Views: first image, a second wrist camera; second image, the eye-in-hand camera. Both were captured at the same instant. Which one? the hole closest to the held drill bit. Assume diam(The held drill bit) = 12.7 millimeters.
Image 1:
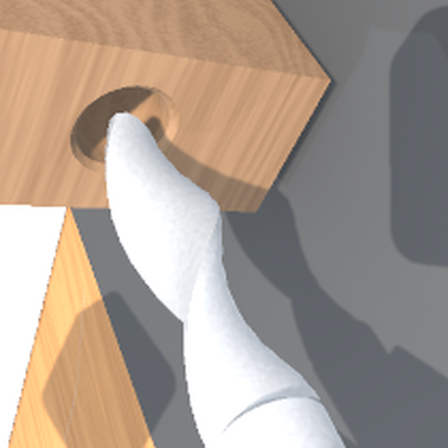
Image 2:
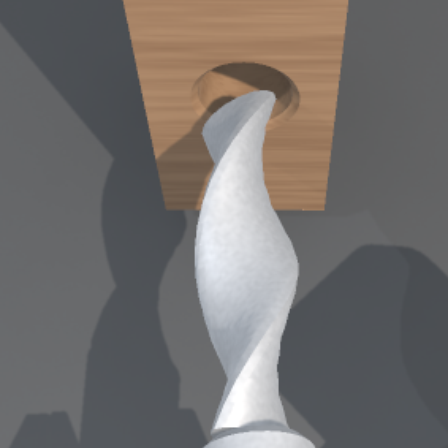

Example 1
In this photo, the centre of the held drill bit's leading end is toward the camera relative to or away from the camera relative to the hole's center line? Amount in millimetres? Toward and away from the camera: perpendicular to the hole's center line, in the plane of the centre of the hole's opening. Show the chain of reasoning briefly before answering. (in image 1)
Image 1: leading end at (134, 148), hole at (126, 131)
Image 2: leading end at (238, 116), hole at (245, 99)
Let g be the gap along the axis, d the offset away from image 1's camera, and s the offset to the right in image 1
s ≈ -0.1 mm
In image 1 it looks 2.4 mm out along the axis: 0.72 g + 0.7 d = 2.4
In image 2 it looks -0.9 mm across the axis (right is positive): -0.72 d + 0.69 s = -0.9
Solving: g = 2.2 mm, d = 1.2 mm
Answer: Away, 1.2 mm
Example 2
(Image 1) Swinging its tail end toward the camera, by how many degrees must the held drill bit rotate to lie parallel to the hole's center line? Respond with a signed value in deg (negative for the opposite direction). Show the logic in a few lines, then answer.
Leading end at (134, 148)
30 mm back along its center line: (207, 304)
If it were straight, that would be at (228, 314)
The difference has a component of 16.8 px toward the camera
At about 4.63 px/mm, that's 16.8 / 4.63 = 3.6 mm
Its tail end leans asin(3.6 / 30) = 7° that way, so its leading end points away from the camera
Answer: -7
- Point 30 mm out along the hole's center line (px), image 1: (218, 295)
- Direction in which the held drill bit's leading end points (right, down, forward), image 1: [-0.42, -0.69, 0.59]
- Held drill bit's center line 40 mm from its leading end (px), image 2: (253, 375)
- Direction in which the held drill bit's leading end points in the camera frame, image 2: [-0.07, -0.87, 0.48]
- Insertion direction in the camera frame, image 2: [-0.01, -0.92, 0.38]
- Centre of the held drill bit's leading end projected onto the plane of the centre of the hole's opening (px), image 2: (238, 103)
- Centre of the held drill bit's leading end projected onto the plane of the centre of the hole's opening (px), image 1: (128, 137)
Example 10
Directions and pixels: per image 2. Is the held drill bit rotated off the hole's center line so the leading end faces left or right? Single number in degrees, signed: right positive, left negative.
-3
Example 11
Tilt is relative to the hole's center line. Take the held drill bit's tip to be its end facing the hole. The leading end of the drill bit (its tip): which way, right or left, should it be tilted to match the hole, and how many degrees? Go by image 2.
Right, 3°
